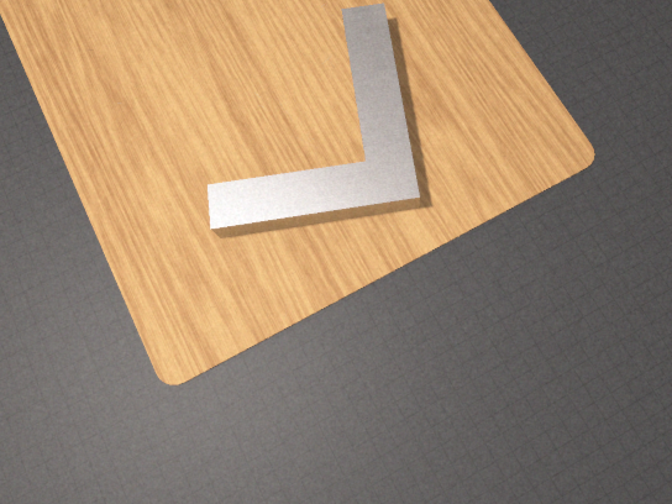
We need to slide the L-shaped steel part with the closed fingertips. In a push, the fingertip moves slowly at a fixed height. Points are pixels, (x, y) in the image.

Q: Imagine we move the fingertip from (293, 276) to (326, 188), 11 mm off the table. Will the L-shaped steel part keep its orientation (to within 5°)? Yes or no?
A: Yes
